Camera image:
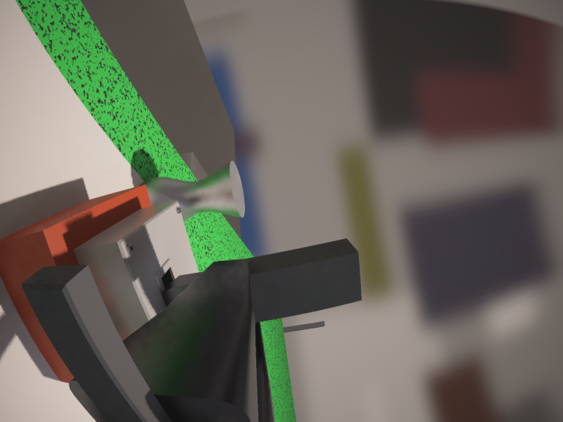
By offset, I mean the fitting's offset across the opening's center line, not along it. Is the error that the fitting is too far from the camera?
No
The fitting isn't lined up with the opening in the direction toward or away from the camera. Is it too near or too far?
Too near
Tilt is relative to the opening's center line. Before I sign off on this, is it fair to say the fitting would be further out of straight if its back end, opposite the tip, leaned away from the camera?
Yes
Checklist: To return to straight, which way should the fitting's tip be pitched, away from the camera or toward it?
The tip should be pitched 4° away from the camera.
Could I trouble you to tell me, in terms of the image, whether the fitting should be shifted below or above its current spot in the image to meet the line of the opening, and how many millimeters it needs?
Above, 5 mm
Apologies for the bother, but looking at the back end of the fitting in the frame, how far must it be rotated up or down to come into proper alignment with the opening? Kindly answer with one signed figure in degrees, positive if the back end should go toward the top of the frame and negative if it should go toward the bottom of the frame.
-2°
